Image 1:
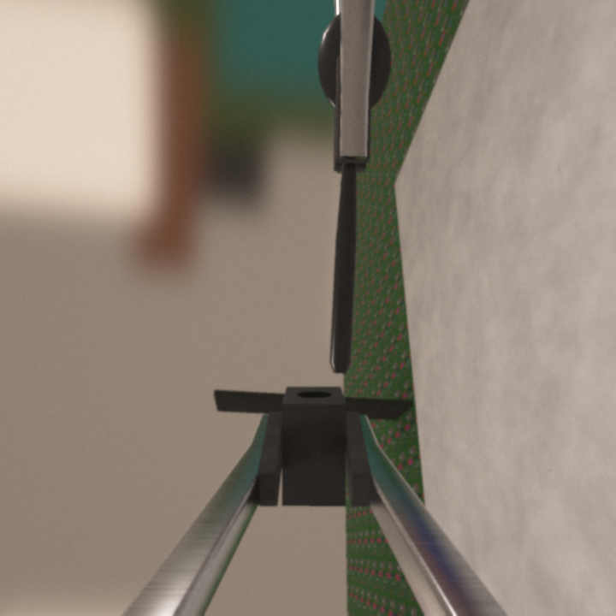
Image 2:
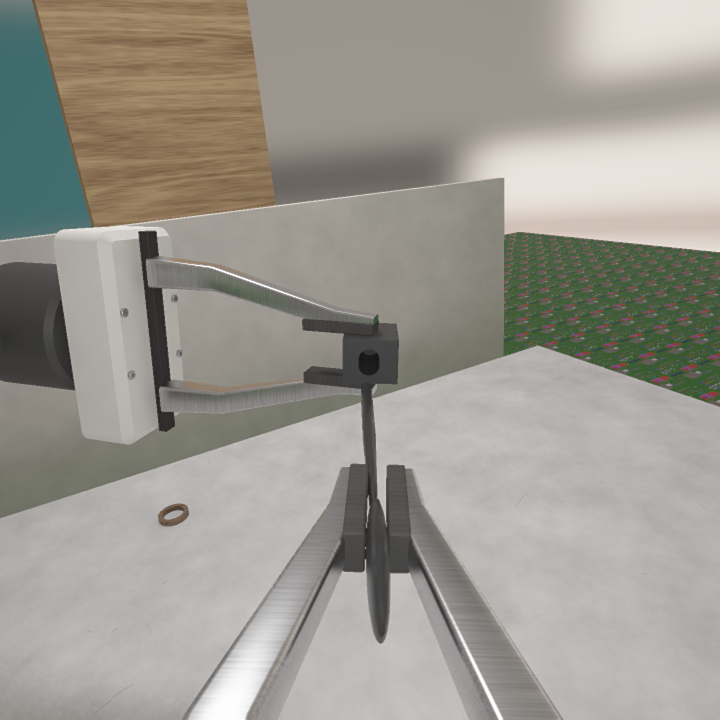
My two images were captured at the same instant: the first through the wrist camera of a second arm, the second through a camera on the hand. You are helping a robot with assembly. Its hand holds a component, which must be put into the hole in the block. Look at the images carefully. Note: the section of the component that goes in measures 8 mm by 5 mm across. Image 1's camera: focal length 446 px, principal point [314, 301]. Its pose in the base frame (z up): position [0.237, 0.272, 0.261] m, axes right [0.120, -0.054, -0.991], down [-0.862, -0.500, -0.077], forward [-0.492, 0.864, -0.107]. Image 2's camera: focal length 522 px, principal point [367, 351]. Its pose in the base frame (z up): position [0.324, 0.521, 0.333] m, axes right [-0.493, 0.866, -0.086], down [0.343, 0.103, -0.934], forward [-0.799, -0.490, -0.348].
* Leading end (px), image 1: [339, 373]
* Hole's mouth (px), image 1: [314, 394]
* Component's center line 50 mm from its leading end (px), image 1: [346, 239]
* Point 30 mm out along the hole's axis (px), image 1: [314, 314]
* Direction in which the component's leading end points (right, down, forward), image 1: [-0.05, 1.00, -0.03]
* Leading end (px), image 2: [365, 386]
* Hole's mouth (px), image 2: [368, 362]
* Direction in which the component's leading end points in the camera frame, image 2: [-0.03, -0.32, 0.95]
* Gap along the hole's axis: 8 mm
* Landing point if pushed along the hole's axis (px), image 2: [366, 381]
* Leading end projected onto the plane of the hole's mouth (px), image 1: [339, 395]
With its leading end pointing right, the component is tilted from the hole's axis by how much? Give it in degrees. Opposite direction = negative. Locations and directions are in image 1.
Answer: -2
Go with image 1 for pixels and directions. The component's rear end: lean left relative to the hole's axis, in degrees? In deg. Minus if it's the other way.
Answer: -2
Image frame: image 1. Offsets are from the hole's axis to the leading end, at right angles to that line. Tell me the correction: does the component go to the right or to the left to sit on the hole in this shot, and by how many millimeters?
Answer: To the left, 9 millimeters
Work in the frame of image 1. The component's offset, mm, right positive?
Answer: 9 mm
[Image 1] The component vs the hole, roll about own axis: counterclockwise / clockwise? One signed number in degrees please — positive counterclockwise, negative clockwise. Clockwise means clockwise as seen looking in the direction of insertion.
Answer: 0
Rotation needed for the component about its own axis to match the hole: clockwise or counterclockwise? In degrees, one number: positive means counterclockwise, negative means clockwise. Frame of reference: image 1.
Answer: 0
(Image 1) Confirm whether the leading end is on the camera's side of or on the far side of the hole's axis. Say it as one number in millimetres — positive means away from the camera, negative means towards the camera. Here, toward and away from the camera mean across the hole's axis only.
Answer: -1
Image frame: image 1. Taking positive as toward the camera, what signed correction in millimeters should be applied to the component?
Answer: -1 mm
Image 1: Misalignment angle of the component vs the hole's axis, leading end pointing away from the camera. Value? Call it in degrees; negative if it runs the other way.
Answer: -3
